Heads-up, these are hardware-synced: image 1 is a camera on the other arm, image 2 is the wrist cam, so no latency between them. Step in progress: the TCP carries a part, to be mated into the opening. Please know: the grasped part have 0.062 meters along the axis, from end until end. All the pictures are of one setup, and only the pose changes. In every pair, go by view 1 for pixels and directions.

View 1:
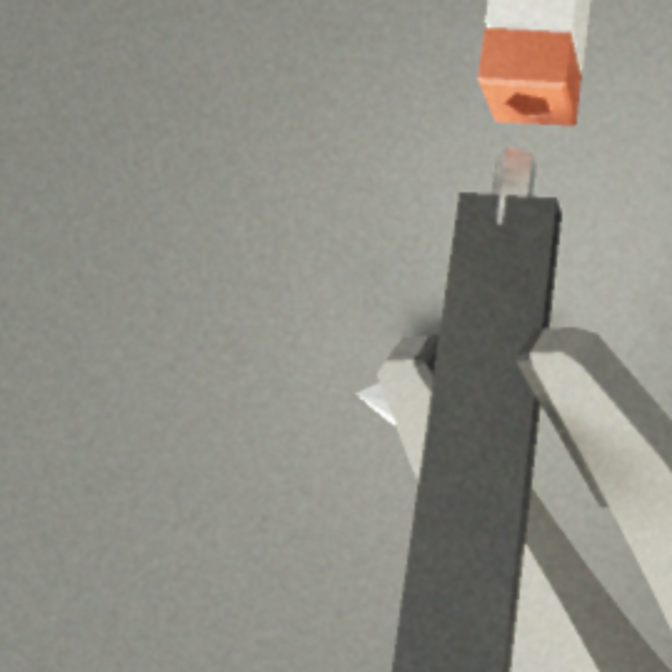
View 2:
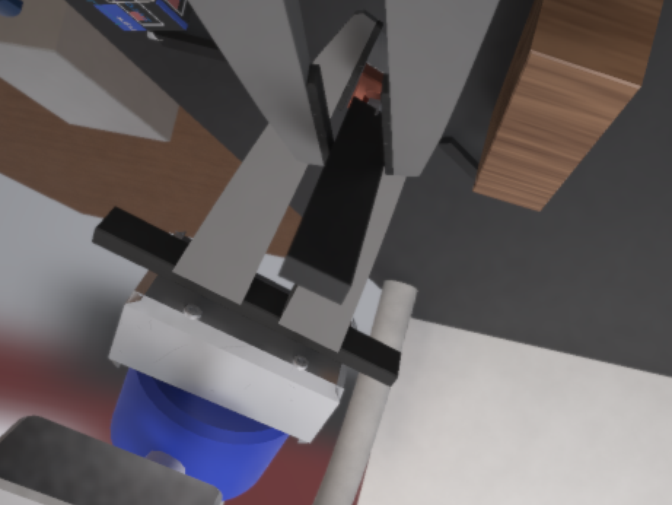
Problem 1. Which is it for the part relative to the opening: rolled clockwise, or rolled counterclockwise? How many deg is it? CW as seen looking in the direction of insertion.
0°
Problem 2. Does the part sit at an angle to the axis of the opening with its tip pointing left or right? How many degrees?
0°
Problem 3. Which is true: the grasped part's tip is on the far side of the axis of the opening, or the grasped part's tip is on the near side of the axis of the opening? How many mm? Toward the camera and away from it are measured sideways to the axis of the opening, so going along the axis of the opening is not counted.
1.4 mm to the far side
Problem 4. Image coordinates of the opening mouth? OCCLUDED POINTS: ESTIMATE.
(528, 105)
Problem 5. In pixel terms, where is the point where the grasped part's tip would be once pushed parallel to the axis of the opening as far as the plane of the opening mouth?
(523, 111)

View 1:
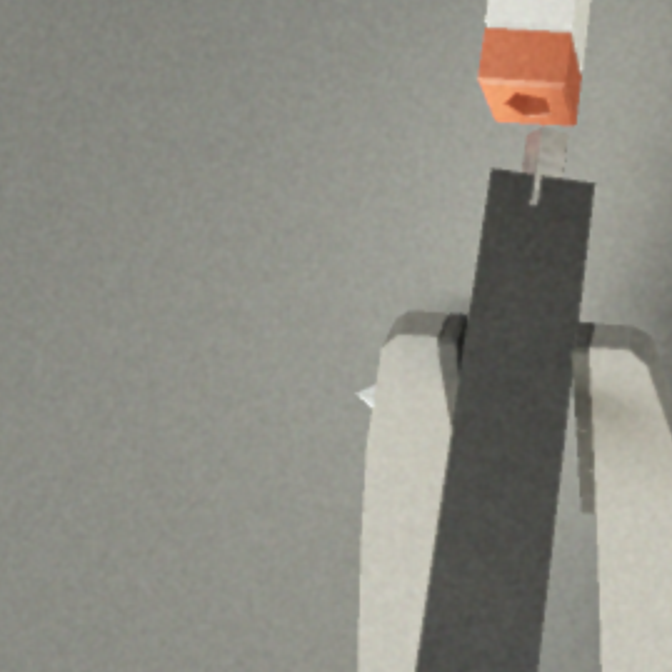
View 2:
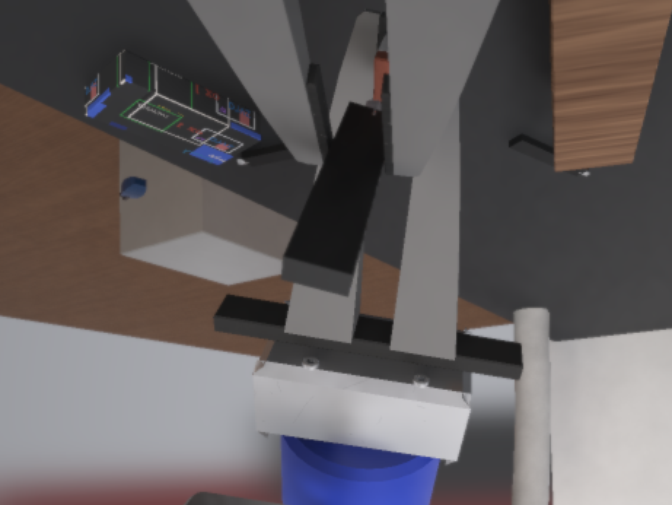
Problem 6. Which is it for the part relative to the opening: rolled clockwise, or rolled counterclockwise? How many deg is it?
10° clockwise
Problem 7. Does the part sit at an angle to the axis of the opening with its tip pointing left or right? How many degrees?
1° right
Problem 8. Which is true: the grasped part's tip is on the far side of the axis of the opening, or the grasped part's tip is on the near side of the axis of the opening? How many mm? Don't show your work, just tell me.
4.5 mm to the near side
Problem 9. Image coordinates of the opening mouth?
(528, 105)
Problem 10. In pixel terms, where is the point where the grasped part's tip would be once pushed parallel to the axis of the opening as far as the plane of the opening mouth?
(555, 87)

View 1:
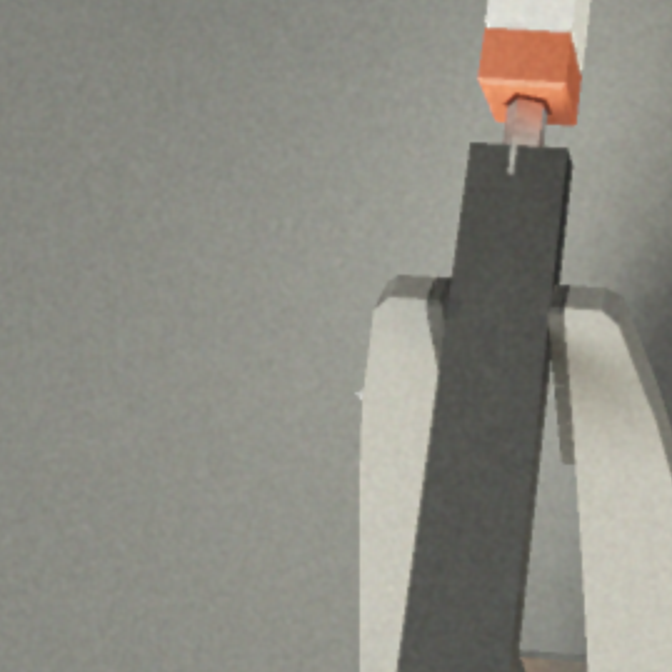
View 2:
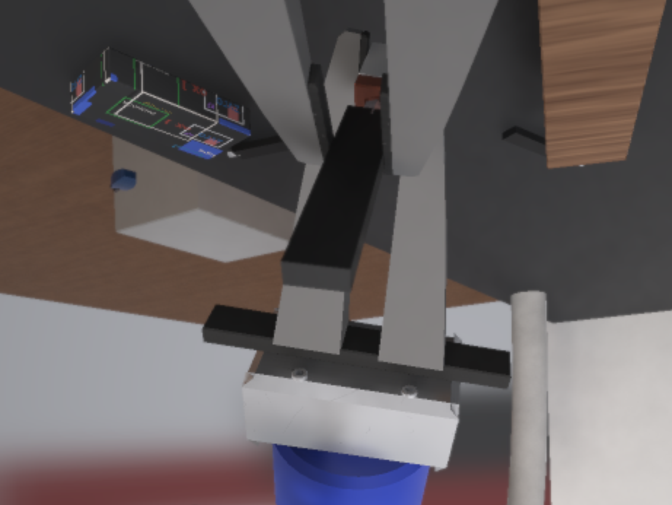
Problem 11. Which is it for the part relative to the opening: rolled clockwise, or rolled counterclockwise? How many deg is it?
0°
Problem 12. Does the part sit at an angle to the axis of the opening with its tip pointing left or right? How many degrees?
0°
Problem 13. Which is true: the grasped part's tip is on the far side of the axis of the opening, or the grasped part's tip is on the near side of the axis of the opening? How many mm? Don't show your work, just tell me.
0.0 mm
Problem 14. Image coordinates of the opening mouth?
(528, 105)
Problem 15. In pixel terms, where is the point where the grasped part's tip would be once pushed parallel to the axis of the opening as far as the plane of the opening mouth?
(528, 105)

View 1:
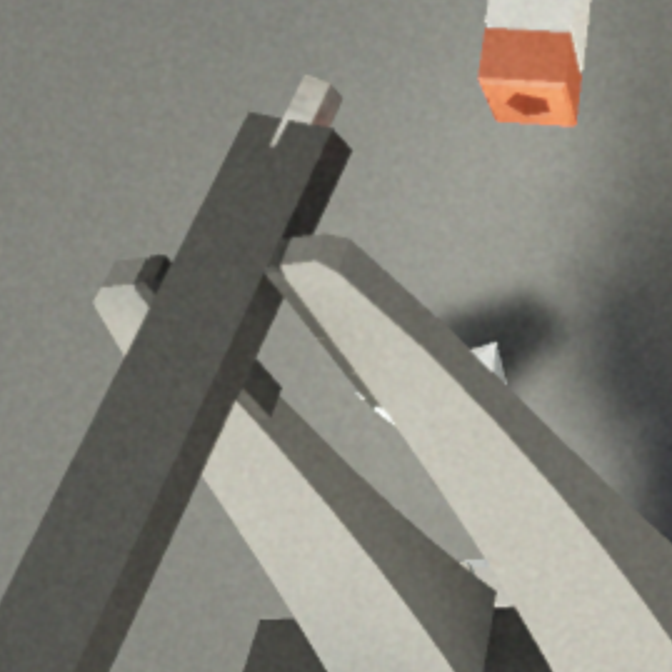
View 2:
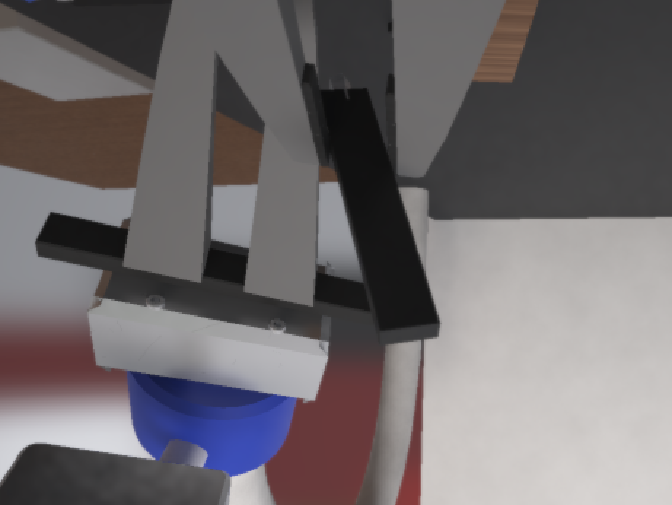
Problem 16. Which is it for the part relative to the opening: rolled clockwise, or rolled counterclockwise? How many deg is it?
11° counterclockwise
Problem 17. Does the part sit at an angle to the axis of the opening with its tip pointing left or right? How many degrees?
14° right
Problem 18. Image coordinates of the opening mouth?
(528, 105)
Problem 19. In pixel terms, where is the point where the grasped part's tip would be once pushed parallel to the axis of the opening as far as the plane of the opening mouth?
(324, 77)

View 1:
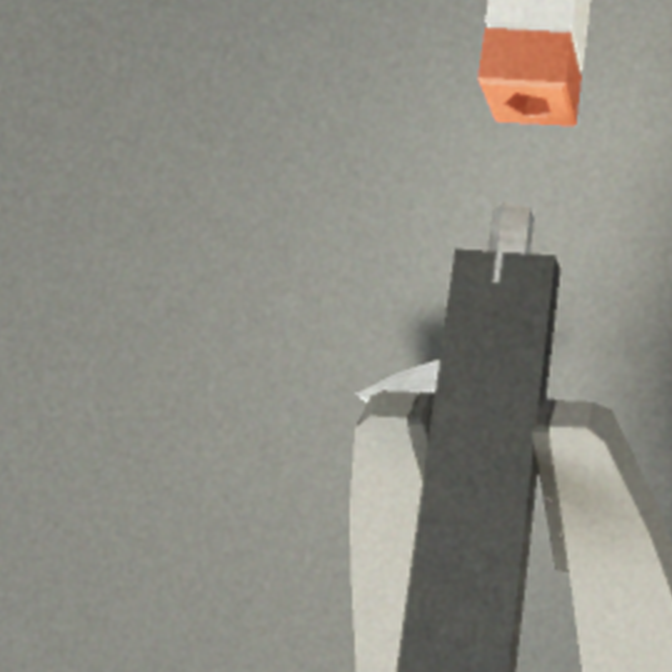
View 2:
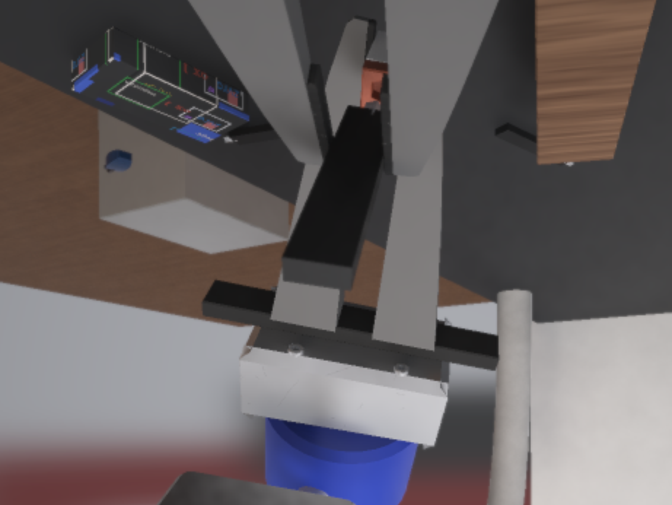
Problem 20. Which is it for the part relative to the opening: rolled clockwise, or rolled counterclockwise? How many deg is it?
0°
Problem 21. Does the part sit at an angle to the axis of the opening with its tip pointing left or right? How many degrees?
0°
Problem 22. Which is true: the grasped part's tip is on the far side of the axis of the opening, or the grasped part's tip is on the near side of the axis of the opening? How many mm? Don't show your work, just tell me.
0.2 mm to the far side
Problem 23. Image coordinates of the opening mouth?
(528, 105)
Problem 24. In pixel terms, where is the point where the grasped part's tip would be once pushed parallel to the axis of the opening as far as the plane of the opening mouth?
(527, 106)

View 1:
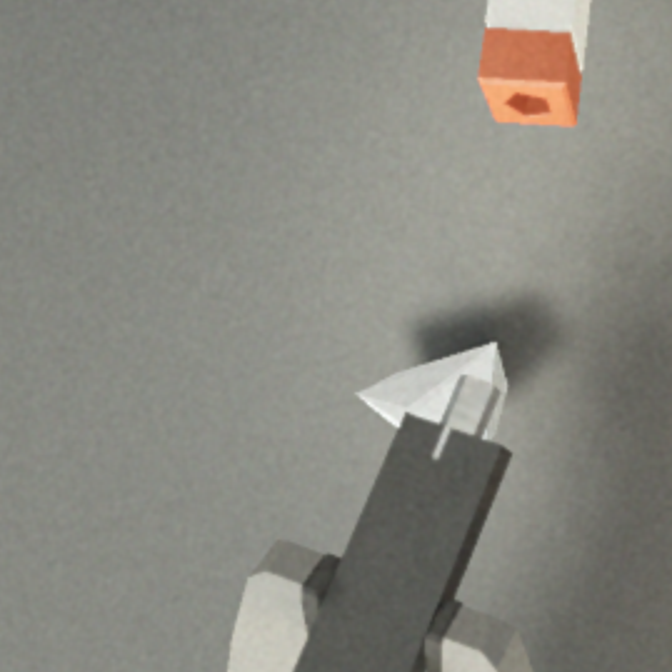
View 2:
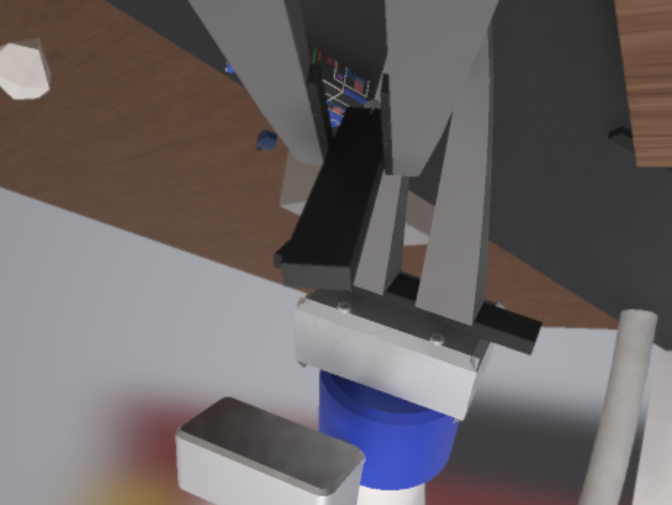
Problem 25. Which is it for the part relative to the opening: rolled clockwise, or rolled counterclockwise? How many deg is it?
4° counterclockwise
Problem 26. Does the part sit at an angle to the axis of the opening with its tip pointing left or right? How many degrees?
15° right
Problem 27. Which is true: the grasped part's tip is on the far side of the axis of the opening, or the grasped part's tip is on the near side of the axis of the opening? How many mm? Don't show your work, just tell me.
1.1 mm to the near side
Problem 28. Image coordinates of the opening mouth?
(528, 105)
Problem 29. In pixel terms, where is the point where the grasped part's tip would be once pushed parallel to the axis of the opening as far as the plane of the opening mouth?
(517, 98)
